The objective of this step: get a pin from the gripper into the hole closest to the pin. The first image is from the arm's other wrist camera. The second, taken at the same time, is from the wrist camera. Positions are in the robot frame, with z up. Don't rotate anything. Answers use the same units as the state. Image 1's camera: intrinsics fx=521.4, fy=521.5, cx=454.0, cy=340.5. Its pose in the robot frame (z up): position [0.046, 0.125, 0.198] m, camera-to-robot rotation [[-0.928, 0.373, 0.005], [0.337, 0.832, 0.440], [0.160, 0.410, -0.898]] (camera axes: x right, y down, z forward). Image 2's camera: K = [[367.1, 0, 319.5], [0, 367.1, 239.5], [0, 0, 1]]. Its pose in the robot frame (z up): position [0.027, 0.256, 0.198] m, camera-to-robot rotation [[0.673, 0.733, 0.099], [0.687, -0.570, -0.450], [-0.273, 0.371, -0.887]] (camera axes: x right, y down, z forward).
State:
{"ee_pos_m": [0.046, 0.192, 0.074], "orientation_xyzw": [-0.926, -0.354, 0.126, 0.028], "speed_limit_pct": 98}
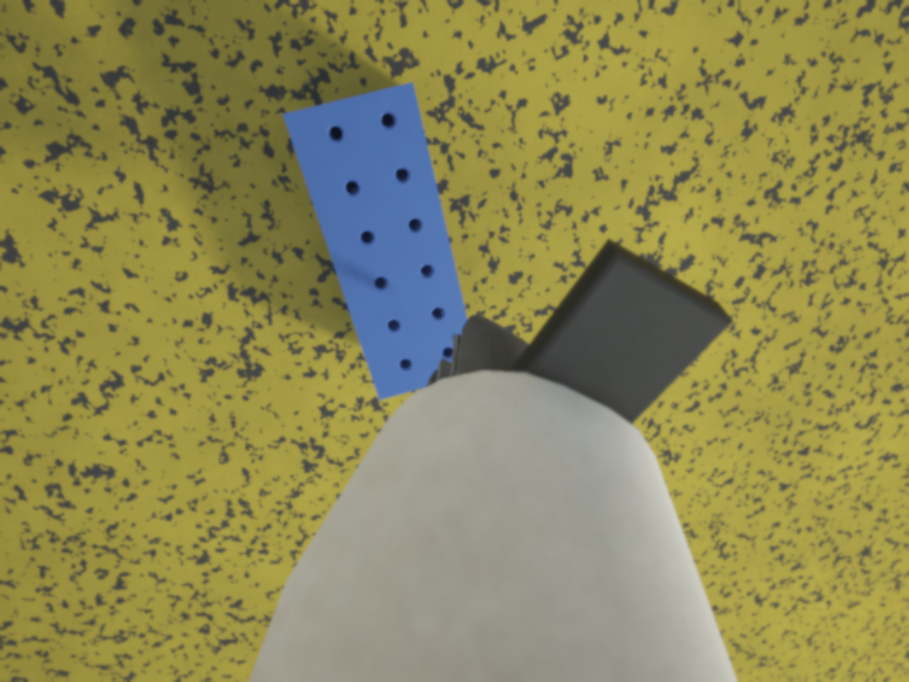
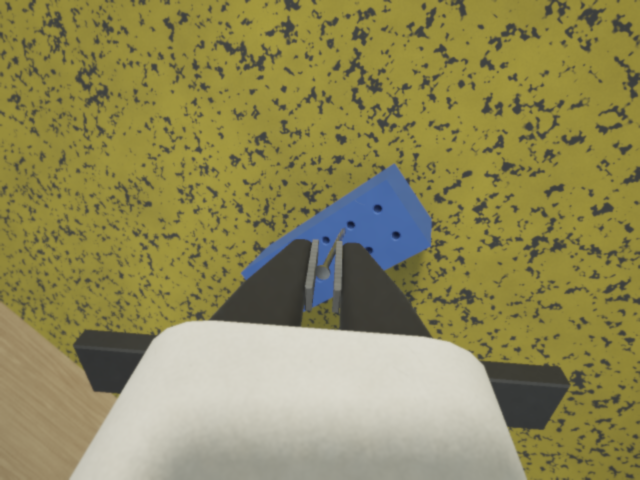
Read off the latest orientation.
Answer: [-0.926, -0.354, 0.126, 0.028]
